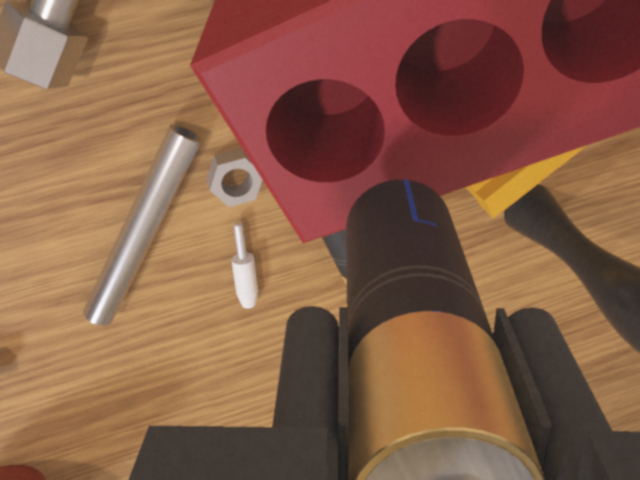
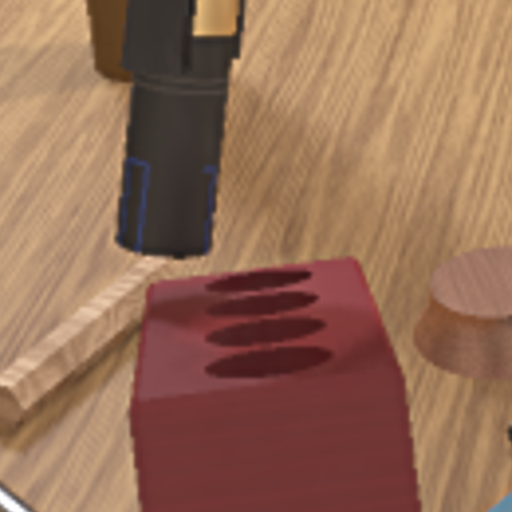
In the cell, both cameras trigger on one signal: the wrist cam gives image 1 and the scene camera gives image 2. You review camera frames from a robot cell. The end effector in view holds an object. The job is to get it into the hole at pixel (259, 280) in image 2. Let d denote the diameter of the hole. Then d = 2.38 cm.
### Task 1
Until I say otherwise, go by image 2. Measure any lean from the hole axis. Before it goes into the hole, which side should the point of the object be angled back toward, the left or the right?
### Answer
It should be angled back toward the right.

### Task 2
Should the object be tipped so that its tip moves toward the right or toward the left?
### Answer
Its tip should move toward the right.

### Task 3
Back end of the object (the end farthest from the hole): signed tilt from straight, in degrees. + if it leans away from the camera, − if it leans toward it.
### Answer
-6°

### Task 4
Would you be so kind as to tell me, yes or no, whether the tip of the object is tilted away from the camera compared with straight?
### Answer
Yes

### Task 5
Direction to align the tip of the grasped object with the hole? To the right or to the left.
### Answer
Right

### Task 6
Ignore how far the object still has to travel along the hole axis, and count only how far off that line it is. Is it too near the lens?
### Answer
Yes

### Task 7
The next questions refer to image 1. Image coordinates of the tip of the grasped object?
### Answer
(398, 227)

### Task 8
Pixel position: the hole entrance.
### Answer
(325, 133)

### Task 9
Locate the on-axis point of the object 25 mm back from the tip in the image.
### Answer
(409, 291)

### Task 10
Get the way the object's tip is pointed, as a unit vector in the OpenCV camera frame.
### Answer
[0.03, -0.44, 0.90]

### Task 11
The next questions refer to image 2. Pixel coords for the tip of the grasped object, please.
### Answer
(162, 246)

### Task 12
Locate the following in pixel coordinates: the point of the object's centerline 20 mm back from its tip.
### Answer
(172, 155)

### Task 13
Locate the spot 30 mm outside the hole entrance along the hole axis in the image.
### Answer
(242, 144)

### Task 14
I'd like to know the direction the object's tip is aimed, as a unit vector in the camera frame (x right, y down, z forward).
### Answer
[-0.11, 0.99, 0.06]

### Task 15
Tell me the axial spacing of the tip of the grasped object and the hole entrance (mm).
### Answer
11

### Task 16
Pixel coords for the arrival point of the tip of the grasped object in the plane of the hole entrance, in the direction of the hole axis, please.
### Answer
(169, 298)

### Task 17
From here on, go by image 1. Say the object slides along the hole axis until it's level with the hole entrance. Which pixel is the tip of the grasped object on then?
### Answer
(394, 194)

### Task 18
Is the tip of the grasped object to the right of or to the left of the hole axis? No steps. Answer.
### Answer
Right

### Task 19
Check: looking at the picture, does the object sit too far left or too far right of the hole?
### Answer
Too far right

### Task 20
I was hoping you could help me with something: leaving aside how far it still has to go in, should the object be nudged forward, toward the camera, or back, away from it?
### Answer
forward

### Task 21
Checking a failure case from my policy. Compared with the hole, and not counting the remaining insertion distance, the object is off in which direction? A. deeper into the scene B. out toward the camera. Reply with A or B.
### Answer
A
